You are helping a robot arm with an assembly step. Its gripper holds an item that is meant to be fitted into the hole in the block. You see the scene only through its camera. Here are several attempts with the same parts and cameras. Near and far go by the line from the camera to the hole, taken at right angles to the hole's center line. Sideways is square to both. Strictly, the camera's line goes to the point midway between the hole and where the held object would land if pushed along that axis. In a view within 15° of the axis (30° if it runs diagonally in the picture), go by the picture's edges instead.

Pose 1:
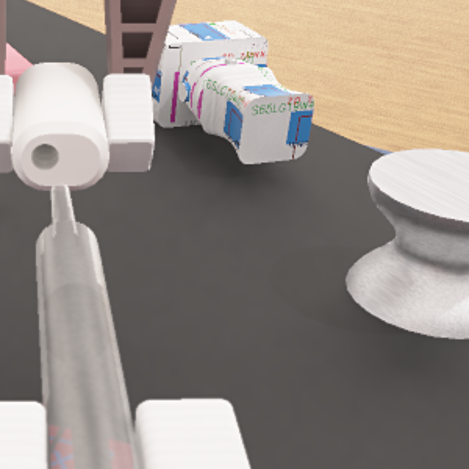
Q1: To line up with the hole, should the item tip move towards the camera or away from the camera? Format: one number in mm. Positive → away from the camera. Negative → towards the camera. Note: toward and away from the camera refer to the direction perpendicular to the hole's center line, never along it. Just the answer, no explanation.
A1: +4

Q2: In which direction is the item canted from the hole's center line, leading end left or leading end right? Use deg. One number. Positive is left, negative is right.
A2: +1

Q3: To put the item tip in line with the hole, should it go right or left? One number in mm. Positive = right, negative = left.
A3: -2

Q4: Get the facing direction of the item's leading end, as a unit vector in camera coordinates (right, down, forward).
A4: [-0.04, -0.48, 0.88]

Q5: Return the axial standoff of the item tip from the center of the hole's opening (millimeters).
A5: 25

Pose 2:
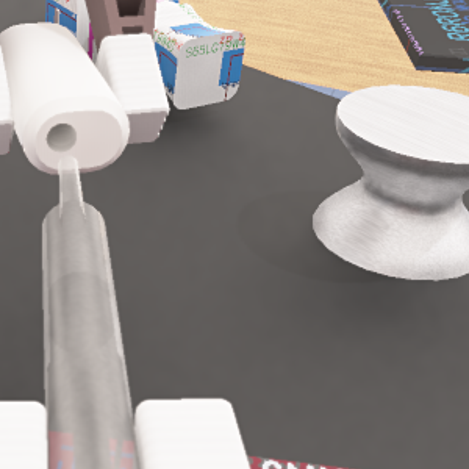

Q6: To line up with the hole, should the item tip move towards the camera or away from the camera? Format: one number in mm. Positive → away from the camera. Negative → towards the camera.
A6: -1

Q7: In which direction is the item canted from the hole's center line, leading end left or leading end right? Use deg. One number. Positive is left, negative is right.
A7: -8

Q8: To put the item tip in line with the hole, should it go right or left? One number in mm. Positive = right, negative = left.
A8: +1

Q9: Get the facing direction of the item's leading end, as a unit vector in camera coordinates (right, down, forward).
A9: [-0.02, -0.54, 0.84]

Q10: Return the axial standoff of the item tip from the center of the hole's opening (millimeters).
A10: 7

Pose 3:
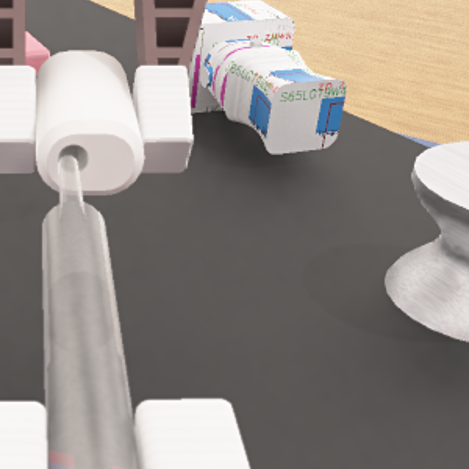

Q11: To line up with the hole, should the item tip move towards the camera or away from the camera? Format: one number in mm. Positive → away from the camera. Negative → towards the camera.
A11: +3

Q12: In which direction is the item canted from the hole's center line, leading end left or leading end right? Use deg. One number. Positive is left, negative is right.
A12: 0

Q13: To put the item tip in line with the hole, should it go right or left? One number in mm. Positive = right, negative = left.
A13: +1

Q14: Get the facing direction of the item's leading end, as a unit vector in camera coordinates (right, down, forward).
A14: [-0.02, -0.54, 0.84]

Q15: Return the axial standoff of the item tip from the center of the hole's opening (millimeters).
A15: 8

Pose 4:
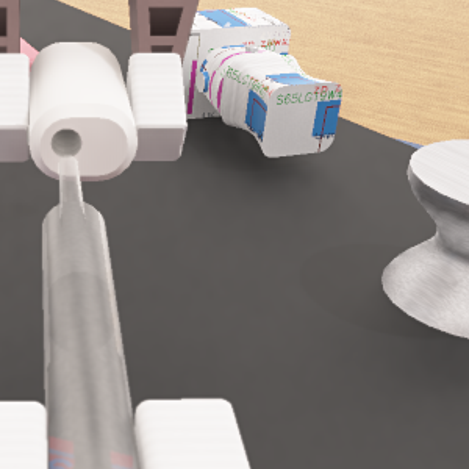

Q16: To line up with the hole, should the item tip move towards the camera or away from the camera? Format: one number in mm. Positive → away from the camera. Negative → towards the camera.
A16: 0

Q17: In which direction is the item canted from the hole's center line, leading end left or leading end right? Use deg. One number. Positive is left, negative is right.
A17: 0

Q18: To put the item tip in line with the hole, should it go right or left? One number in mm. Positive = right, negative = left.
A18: 0

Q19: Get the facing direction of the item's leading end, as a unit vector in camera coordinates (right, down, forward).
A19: [-0.02, -0.54, 0.84]

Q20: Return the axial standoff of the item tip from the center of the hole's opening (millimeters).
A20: 9
